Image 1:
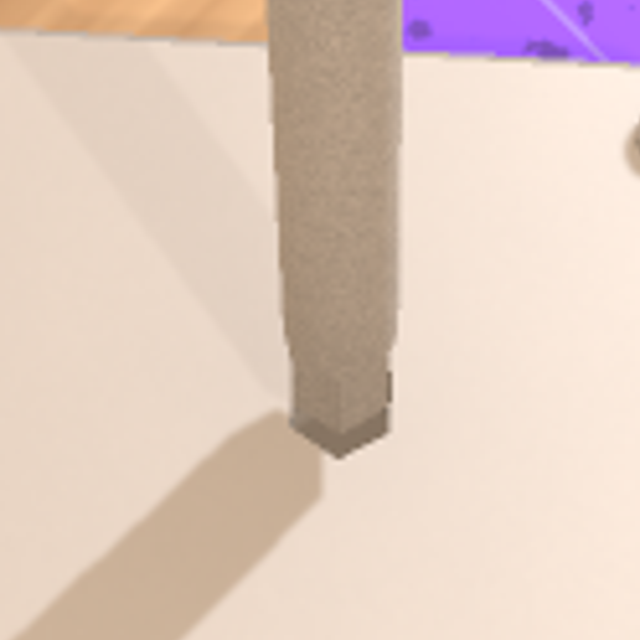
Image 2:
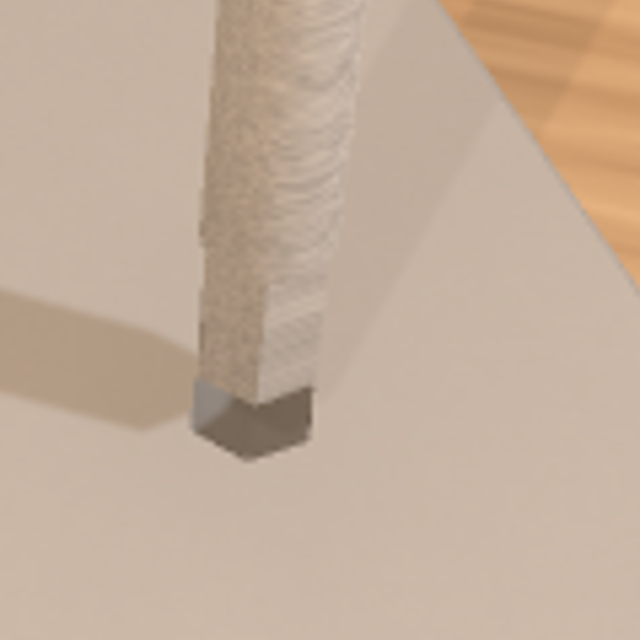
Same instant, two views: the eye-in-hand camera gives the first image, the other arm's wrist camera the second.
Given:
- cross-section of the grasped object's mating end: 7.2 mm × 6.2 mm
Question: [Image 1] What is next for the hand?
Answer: Turn the grasped object 3° clockwise, as seen from its tail end. Then guide it straight in.
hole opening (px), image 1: [341, 399]
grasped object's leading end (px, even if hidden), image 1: [341, 378]
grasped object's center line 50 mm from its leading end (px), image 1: [335, 48]
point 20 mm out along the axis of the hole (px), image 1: [344, 289]
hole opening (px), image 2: [252, 408]
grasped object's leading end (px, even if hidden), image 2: [256, 359]
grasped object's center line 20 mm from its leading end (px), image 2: [283, 95]
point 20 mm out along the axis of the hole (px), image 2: [276, 157]
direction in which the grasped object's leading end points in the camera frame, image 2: [-0.02, 0.59, 0.81]
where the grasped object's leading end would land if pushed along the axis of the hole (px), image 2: [251, 408]
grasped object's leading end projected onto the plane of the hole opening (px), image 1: [341, 400]
